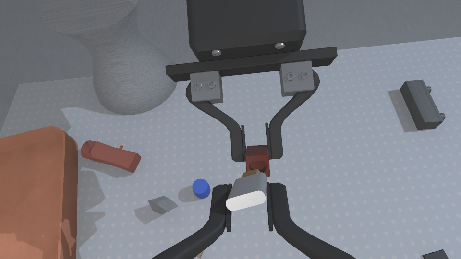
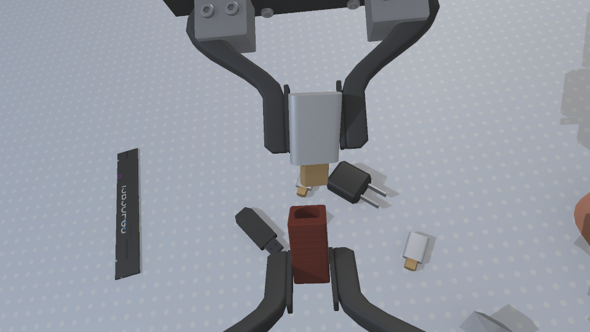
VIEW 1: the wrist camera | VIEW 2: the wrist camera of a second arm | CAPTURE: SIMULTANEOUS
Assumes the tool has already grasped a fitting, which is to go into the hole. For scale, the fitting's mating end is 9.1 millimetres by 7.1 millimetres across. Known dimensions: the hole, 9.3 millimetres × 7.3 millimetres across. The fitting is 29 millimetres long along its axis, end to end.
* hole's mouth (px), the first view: (257, 166)
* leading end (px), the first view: (251, 175)
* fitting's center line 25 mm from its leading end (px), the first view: (246, 197)
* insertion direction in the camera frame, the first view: [0.09, -0.15, 0.99]
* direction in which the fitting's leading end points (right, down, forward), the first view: [0.16, -0.19, 0.97]
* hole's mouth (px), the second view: (307, 213)
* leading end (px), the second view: (314, 183)
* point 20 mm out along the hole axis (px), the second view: (302, 157)
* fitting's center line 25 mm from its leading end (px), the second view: (315, 106)
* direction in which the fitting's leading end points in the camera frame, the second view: [0.01, 0.94, 0.35]
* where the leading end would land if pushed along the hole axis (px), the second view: (316, 211)
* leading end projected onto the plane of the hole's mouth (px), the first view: (252, 169)

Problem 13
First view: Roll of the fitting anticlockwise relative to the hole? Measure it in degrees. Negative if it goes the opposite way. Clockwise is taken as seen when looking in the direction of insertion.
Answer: 16

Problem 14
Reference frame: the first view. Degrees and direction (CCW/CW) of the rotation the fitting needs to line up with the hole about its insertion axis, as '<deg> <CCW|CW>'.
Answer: 16 CW

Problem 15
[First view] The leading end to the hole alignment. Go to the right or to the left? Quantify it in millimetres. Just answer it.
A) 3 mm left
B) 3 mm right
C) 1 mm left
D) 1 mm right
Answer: B

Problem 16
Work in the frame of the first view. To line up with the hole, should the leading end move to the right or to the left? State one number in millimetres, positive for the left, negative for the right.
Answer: -3

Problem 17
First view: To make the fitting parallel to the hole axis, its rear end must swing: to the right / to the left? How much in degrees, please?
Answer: right, 5°

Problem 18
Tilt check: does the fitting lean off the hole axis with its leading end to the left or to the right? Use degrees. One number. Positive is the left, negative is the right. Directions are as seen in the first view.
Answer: -5

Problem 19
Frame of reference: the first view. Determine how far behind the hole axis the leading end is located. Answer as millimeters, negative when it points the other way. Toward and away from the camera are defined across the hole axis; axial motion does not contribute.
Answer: 2

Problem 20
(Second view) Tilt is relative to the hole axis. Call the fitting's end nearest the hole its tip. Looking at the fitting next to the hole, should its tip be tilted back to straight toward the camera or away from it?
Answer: Its tip should be tilted back away from the camera.

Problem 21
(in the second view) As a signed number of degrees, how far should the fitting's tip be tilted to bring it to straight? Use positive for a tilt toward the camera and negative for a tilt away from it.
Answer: -2°
